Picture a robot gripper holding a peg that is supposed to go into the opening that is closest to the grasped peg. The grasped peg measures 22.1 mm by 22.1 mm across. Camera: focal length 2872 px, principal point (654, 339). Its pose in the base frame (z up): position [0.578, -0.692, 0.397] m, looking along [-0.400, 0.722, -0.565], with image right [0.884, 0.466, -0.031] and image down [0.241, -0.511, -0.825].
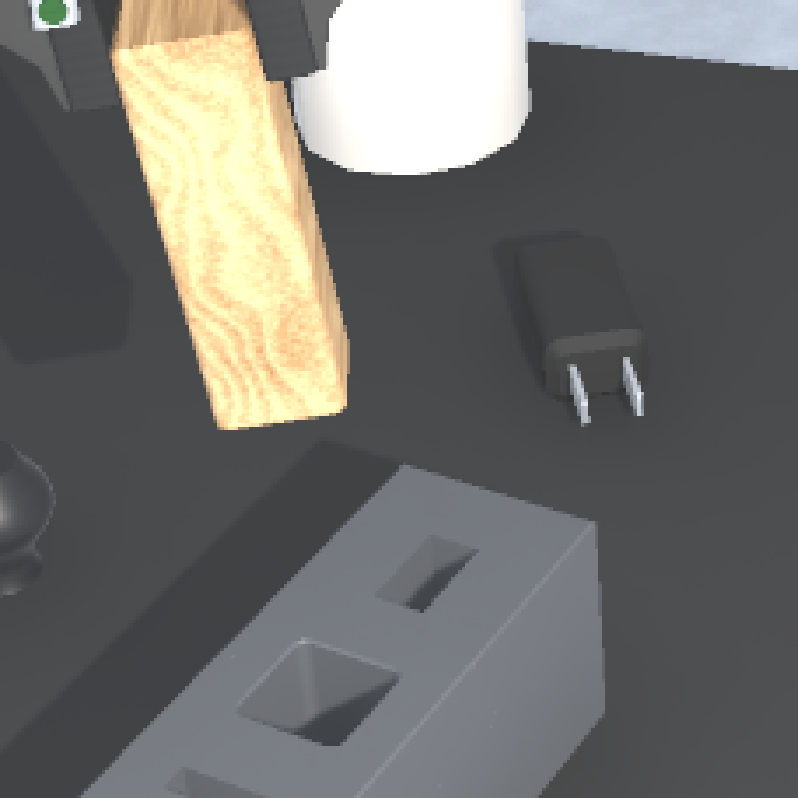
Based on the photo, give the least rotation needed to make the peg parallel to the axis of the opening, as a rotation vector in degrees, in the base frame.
[-4, 5, 0]

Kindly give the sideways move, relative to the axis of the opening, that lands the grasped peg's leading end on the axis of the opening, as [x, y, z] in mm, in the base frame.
[0.0, -1.6, 0.0]

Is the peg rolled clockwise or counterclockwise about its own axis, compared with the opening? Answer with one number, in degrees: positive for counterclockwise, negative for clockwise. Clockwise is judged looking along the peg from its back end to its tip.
31.7

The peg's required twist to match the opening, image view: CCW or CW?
CW

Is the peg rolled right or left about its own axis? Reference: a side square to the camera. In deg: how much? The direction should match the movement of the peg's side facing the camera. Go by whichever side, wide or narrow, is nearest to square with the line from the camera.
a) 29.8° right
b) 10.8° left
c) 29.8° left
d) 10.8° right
b

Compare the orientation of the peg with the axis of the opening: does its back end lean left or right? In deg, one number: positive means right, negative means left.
-6.4

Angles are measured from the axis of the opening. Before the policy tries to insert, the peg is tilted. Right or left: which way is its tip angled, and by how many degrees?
Right, 6.4 degrees

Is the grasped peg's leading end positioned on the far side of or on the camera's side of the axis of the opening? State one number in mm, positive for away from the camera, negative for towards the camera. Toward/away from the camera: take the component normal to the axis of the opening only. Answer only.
1

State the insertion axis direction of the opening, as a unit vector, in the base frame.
[0.00, 0.00, -1.00]
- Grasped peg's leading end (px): (284, 387)
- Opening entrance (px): (318, 691)
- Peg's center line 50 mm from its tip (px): (218, 140)
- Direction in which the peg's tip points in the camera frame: [0.14, 0.80, 0.58]
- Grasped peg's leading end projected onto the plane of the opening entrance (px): (322, 686)
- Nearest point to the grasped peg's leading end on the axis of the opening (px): (279, 392)
